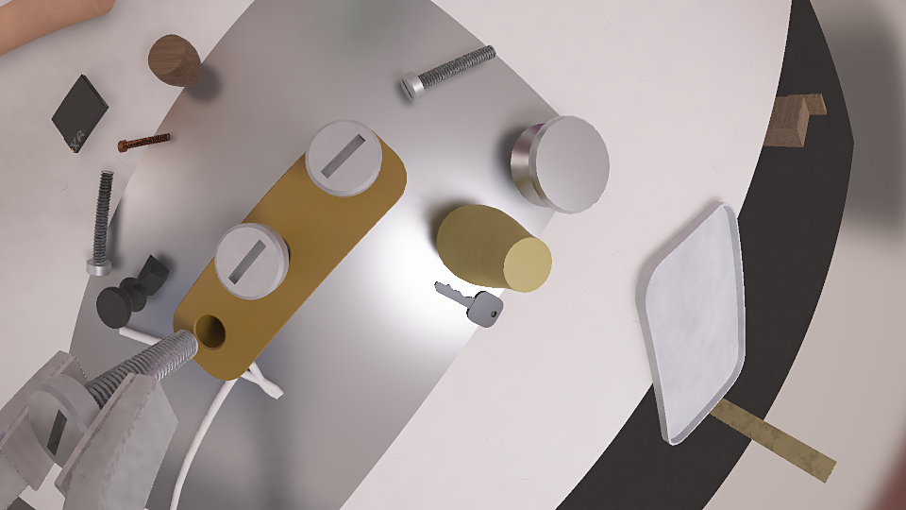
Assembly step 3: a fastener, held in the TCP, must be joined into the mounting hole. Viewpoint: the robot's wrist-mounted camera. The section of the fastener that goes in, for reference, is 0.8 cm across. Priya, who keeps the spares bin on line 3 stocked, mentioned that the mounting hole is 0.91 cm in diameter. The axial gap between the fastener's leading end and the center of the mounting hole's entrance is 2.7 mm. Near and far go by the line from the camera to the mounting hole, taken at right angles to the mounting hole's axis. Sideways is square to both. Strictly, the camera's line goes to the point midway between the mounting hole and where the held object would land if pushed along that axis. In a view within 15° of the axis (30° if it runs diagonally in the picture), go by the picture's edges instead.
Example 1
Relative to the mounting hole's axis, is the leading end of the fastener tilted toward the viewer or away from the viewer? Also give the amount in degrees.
away, 1.4 degrees
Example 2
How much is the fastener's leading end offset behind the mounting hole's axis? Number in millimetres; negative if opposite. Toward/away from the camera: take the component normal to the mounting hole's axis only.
6.8
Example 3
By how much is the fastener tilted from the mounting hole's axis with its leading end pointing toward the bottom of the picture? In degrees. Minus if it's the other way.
1.1
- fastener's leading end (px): (186, 343)
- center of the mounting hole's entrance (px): (209, 332)
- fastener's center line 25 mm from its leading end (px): (137, 375)
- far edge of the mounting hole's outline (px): (198, 340)
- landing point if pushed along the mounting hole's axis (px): (190, 340)
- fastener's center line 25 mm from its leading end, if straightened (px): (137, 378)
